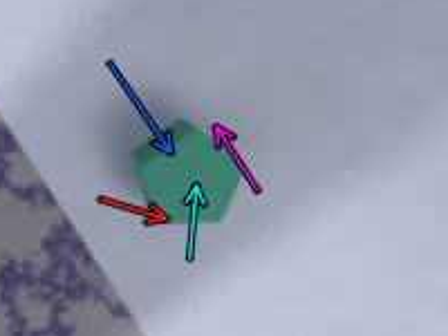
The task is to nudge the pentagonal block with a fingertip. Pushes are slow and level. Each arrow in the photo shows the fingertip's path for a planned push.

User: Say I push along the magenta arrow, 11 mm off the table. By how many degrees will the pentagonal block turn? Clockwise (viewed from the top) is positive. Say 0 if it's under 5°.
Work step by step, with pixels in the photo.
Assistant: The push goes from (257, 190) to (216, 126).
In the photo, it goes mostly up.
The center of mass is at (184, 174).
The push's line passes right of the center of mass.
Pushing up, right of the center of mass, turns it counterclockwise.
Answer: -40
